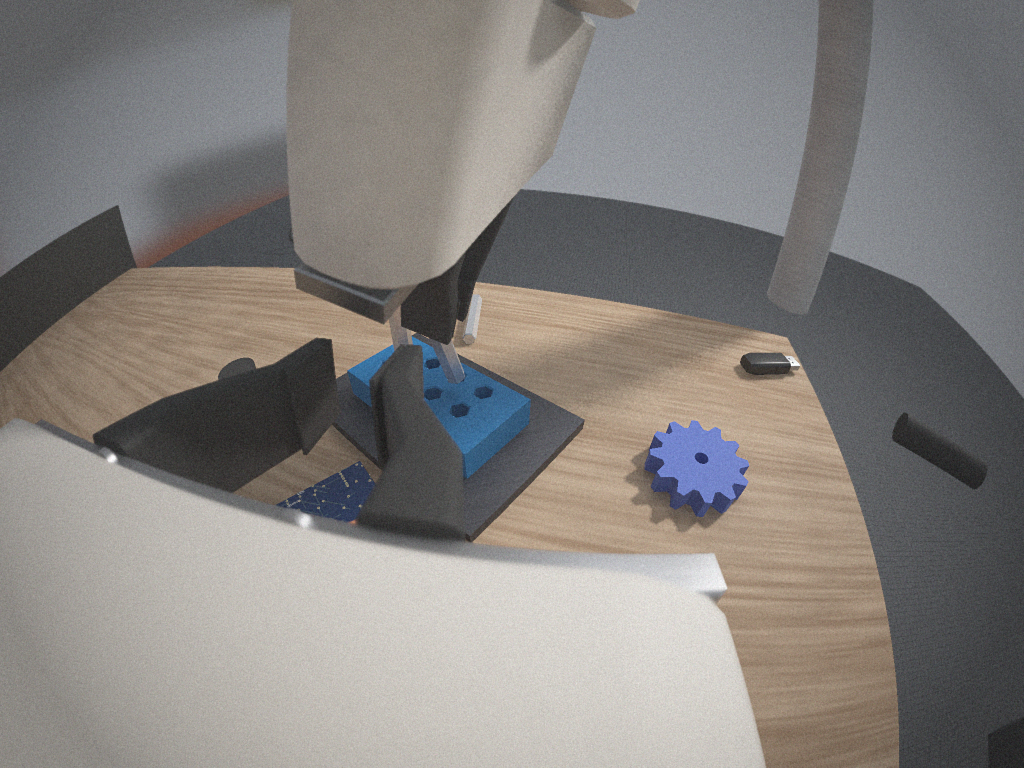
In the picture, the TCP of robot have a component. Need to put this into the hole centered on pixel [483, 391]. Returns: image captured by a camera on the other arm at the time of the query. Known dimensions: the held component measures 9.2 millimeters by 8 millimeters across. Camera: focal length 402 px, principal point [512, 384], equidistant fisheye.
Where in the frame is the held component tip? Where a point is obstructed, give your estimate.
[456, 377]

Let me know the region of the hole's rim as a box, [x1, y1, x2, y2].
[473, 385, 492, 397]

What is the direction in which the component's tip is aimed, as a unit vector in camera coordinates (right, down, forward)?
[0.17, 0.63, 0.76]

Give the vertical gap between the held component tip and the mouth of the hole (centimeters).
0.7 cm

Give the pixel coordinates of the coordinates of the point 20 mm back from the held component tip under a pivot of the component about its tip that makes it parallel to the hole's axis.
[453, 341]

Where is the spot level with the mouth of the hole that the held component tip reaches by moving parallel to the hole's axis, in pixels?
[457, 389]

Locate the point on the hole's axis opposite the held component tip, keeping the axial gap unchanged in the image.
[482, 379]

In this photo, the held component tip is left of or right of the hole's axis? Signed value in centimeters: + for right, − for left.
-1.2

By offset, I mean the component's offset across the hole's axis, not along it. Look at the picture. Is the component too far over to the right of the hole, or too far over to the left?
left

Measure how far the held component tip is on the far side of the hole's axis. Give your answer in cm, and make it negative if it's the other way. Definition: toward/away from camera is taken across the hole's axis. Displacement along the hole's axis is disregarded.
0.3

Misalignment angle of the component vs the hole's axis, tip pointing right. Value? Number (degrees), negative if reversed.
12

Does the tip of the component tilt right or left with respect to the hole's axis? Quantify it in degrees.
right, 12°

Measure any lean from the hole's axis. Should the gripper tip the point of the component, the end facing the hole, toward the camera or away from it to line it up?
Toward the camera

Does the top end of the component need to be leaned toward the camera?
No

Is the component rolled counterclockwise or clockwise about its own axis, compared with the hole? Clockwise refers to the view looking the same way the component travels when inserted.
counterclockwise

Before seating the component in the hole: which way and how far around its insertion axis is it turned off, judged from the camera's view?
counterclockwise 22°
